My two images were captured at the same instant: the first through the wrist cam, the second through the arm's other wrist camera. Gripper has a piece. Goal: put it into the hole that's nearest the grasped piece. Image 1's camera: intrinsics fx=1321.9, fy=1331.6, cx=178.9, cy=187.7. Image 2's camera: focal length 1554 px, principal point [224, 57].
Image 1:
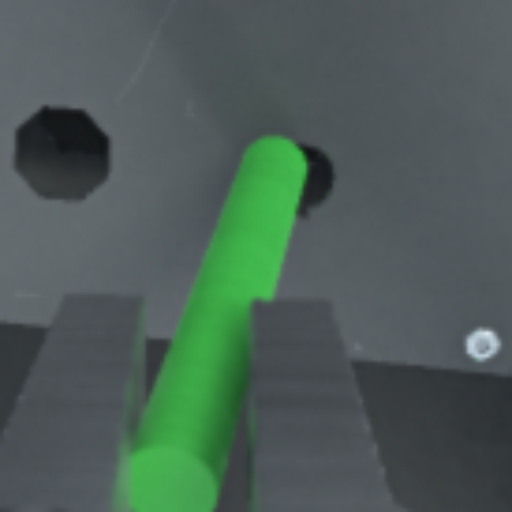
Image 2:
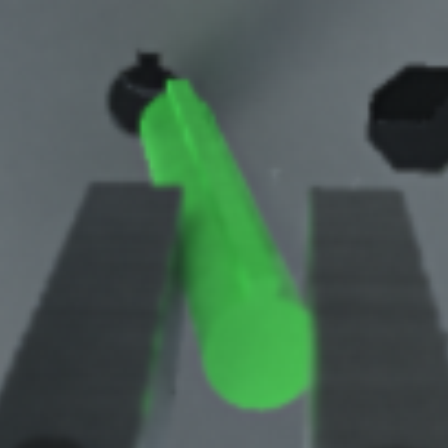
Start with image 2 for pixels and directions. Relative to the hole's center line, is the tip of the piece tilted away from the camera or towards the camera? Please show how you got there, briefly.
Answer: If it were straight, the piece would be seen about 18° from end-on
It's seen about 14° from end-on
Its rear end leans 18 - 14 = 4° towards the camera, so its tip points away from the camera
=> away
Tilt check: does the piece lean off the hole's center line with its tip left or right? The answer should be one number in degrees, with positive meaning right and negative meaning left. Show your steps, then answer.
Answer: Tip at [177, 127]
50 mm back along its center line: [224, 253]
If it were straight, that would be at [169, 293]
The difference has a component of 51.0 px right
At about 10.59 px/mm, that's 51.0 / 10.59 = 4.8 mm
Its rear end leans asin(4.8 / 50) = 6° that way, so its tip points left
=> -6
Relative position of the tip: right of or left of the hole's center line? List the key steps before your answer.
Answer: Tip at [177, 127], hole at [147, 102]
Gap along the axis ≈ 2.7 mm
Pushed straight in, it lands at [177, 121]
Its miss has a component of 32.1 px right
Scale that way ≈ 7.88 px/mm
Offset = 32.1 / 7.88 = 4.1 mm
=> right
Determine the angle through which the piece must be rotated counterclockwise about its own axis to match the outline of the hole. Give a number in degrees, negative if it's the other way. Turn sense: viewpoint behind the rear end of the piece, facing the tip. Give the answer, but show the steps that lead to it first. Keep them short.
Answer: Across its tip, its midline runs from [140, 128] to [213, 126]
Matched to the hole, that would run from [141, 126] to [213, 129]
So it's rolled about 4° counterclockwise
=> -4
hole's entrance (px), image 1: [300, 177]
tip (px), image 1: [274, 167]
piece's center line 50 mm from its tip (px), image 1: [214, 348]
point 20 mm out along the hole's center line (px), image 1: [299, 229]
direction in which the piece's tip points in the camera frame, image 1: [0.20, -0.41, 0.89]
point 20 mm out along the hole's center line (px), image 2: [141, 154]
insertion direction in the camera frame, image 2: [-0.01, -0.27, 0.96]
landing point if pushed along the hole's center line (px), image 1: [274, 160]
